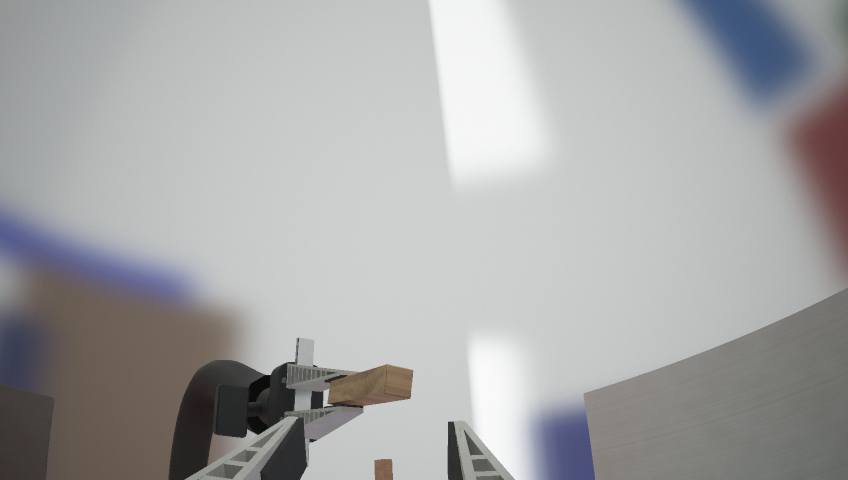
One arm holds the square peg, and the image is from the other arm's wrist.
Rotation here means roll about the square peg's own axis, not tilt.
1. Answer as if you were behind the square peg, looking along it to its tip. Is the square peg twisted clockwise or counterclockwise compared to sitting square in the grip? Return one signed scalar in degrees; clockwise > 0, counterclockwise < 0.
-6
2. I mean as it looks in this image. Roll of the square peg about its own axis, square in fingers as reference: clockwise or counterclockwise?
Clockwise
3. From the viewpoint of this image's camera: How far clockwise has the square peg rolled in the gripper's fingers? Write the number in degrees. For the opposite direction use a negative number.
6
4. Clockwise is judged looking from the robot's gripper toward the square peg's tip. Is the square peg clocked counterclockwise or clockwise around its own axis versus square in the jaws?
Counterclockwise
